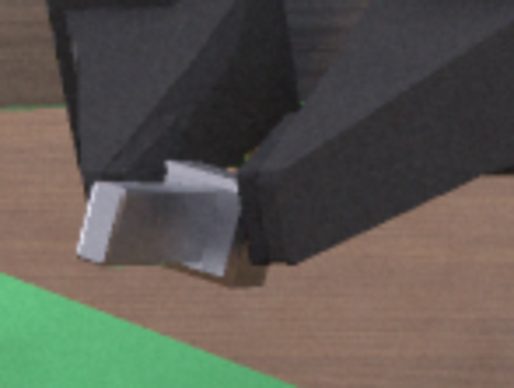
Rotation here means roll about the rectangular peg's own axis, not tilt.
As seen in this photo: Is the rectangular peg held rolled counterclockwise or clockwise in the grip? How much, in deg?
clockwise, 15.6 degrees
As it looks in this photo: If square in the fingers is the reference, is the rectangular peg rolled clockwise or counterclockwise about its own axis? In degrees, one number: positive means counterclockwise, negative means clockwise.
-15.6
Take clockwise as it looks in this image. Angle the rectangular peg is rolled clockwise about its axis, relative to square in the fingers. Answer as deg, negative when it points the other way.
15.6
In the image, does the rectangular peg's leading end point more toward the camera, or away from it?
toward
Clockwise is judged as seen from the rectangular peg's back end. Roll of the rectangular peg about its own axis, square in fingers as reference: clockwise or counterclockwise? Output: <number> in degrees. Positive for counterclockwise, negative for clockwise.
15.6
